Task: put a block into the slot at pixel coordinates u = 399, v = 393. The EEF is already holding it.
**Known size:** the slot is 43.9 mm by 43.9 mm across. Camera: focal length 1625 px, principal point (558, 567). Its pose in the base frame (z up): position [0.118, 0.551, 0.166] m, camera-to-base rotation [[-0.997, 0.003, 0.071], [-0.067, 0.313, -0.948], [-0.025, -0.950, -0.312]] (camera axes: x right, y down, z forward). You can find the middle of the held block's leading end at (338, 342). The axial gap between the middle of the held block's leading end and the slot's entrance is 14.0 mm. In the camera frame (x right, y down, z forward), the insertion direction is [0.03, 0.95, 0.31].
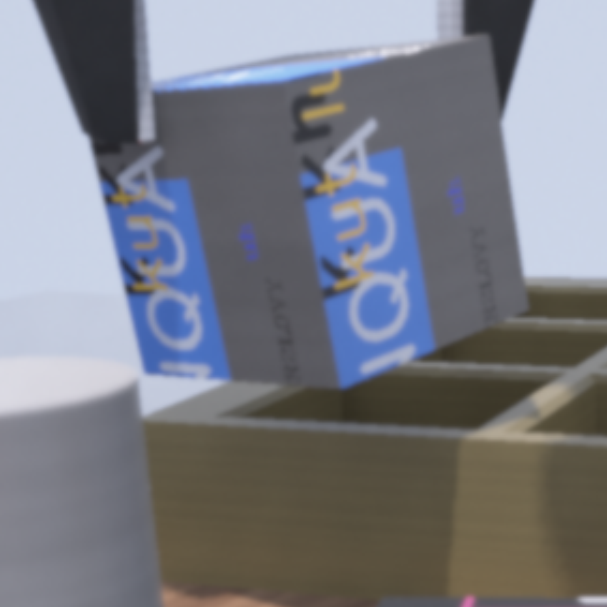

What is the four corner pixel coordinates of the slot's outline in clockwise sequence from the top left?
(225, 415), (339, 364), (558, 373), (471, 427)
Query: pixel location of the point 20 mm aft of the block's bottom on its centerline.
(314, 214)
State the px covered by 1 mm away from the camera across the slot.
1.2
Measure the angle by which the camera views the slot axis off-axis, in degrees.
78.2
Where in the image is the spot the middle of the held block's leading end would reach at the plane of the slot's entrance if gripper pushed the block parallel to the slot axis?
(344, 429)
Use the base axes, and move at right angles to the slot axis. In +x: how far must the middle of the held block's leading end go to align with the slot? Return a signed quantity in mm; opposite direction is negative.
-4.4
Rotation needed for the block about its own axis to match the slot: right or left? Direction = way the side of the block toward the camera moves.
right
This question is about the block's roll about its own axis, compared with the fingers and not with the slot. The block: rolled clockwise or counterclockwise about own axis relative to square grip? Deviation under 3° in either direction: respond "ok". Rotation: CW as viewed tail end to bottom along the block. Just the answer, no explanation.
counterclockwise
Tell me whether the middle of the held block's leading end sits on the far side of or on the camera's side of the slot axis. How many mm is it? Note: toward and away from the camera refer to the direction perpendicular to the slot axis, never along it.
26.0 mm to the camera's side
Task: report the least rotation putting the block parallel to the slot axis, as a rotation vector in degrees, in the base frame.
[4, -6, 0]
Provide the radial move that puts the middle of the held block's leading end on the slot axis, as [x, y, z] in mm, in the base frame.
[-4.4, -27.3, 0.0]
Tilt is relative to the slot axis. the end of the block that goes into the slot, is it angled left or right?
right
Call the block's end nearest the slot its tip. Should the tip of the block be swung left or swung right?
It should be swung left.
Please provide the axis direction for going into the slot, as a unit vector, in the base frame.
[0.00, 0.00, -1.00]
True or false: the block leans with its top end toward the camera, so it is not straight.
True
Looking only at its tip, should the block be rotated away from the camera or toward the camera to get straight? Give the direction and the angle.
Toward the camera, 2.5°
